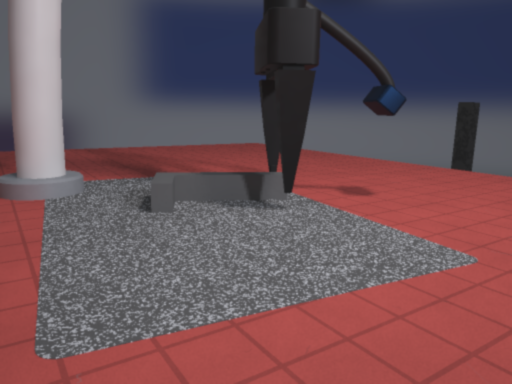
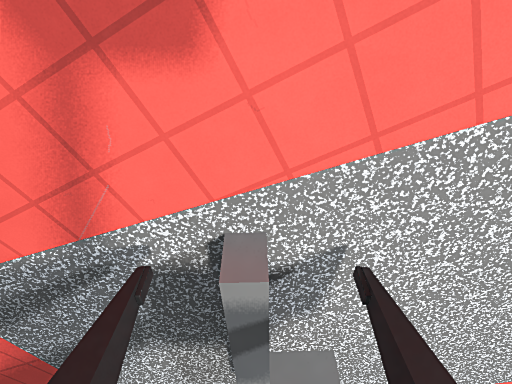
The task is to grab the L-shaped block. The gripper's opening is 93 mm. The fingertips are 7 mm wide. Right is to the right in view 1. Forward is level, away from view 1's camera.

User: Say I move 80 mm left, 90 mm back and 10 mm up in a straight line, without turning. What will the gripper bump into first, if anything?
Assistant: The L-shaped block
